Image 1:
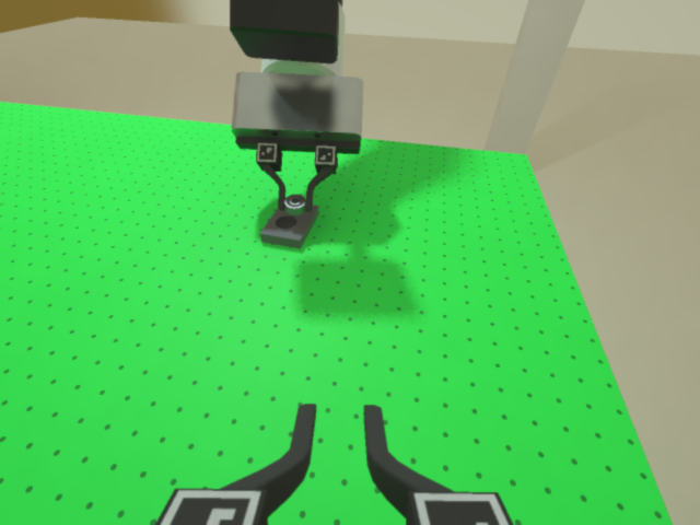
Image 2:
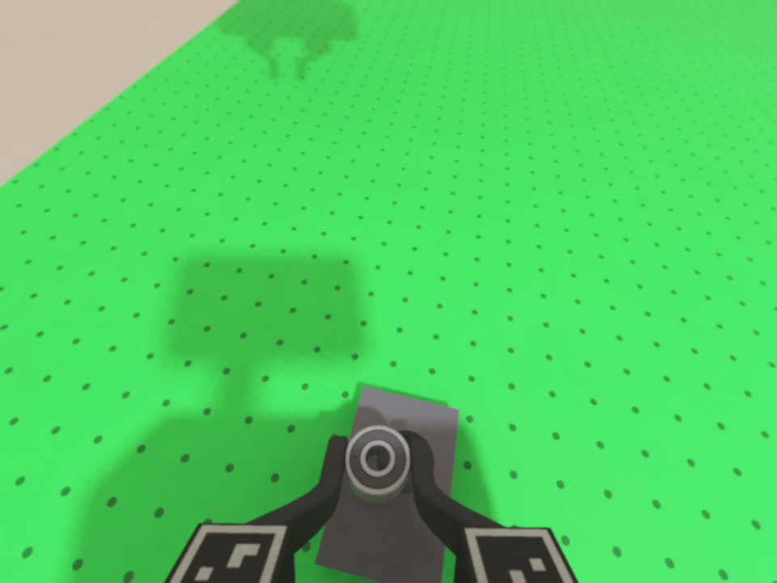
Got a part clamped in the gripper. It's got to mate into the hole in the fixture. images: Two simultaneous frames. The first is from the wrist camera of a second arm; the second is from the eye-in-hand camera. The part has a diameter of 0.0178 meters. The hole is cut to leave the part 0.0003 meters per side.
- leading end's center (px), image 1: (296, 207)
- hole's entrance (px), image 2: (405, 460)

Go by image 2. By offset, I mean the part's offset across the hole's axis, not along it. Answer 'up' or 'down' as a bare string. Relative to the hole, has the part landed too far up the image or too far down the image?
down

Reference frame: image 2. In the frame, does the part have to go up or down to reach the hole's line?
It has to go up in the frame.
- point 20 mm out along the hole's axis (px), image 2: (412, 447)
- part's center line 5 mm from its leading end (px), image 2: (377, 461)

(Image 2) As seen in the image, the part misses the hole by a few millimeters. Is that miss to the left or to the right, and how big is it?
To the left, 9.1 mm

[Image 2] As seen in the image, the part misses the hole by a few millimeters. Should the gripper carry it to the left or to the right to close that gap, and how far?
To the right, 9.1 mm
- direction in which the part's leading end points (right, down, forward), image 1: [-0.03, 0.61, 0.79]
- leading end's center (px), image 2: (377, 467)

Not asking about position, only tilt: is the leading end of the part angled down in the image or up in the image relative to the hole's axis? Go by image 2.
down
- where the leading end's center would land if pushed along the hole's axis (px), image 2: (376, 473)
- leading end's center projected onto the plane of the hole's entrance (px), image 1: (297, 219)
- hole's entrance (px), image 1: (286, 222)
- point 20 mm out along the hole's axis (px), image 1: (283, 202)

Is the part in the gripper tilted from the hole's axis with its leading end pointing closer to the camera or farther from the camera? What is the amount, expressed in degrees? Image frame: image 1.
farther, 9°
